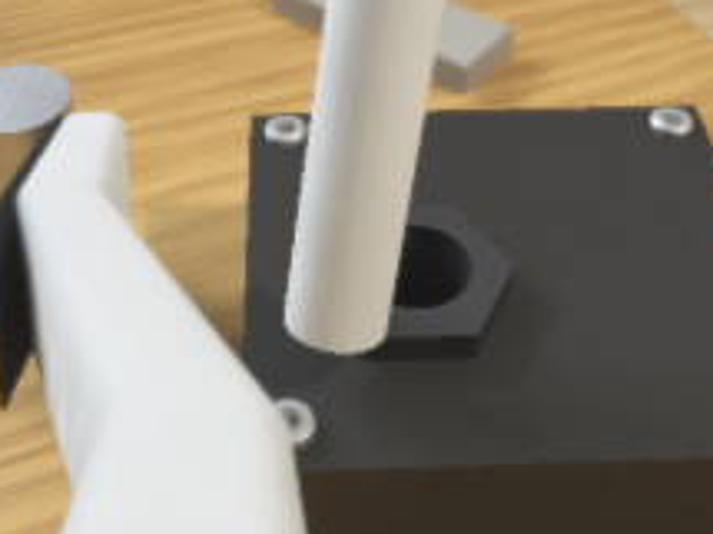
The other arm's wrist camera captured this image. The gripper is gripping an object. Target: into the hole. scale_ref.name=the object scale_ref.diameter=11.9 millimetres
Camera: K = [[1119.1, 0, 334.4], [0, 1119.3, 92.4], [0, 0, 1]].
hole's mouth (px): [414, 265]
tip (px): [335, 322]
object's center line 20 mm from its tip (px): [359, 168]
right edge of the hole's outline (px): [472, 267]
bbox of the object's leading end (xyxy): [284, 294, 385, 352]
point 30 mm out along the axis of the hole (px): [427, 73]
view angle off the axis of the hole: 44°
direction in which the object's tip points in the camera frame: [-0.13, 0.92, 0.36]
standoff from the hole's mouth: 2.9 mm
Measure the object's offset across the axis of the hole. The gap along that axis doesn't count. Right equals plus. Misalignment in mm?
-9.3 mm
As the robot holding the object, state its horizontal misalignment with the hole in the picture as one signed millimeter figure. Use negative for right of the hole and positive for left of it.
+9.3 mm
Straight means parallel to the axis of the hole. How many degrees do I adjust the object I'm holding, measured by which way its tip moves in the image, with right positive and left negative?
6°
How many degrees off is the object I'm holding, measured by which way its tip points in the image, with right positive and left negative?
-6°
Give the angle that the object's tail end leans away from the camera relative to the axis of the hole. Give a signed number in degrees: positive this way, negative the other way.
+16
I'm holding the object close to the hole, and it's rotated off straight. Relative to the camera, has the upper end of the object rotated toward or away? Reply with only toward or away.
away
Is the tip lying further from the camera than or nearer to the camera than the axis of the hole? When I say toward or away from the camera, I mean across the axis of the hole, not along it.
nearer
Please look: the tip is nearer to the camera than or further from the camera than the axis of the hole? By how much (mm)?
12.6 mm nearer
